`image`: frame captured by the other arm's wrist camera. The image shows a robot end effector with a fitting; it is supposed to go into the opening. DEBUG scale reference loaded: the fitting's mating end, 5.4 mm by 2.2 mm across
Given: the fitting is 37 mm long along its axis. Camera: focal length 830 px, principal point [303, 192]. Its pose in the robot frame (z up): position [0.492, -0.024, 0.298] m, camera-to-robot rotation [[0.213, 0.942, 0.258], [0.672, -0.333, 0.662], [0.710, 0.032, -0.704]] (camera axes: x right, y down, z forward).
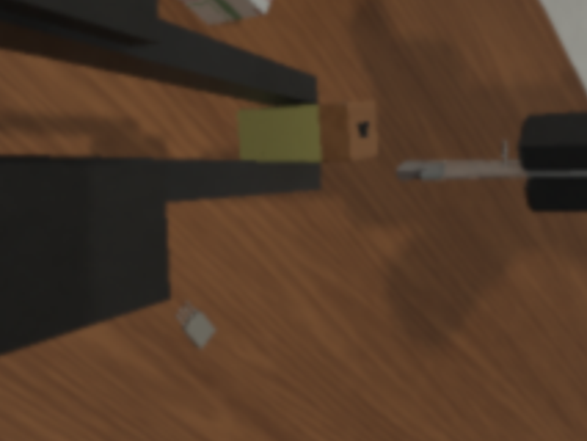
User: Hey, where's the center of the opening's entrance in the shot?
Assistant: [363, 129]
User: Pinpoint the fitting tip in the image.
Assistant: [400, 171]
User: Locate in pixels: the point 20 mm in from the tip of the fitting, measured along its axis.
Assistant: [506, 168]
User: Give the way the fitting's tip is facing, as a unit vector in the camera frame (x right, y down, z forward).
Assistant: [-0.90, 0.02, 0.43]
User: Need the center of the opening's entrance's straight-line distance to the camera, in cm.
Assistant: 16.5 cm
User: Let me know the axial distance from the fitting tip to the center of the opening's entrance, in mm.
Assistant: 8 mm
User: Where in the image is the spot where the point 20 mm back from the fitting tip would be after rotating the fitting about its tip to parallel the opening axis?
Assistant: [506, 168]
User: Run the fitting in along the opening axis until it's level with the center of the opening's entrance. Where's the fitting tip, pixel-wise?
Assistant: [359, 172]
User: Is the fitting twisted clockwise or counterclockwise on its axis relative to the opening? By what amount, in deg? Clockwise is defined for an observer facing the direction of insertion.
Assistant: Unclear from this view: somewhere between 24 degrees clockwise and 22 degrees counterclockwise. A closer look or another angle would help.
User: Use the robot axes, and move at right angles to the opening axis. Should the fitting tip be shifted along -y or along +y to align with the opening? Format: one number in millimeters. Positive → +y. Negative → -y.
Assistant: 5
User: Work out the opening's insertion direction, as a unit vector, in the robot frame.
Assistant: [-0.07, -0.32, -0.94]
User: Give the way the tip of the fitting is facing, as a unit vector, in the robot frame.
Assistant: [-0.07, -0.32, -0.94]
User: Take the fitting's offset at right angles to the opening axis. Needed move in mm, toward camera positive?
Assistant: -3 mm
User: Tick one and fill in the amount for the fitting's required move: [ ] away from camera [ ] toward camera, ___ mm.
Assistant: Away from camera, 3 mm
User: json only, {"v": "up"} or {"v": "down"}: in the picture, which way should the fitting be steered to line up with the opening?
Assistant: {"v": "up"}
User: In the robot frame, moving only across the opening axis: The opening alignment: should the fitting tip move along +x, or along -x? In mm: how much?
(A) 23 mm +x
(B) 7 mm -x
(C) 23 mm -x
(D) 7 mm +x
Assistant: B
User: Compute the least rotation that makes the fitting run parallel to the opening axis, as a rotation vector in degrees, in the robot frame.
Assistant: [0, 0, 0]
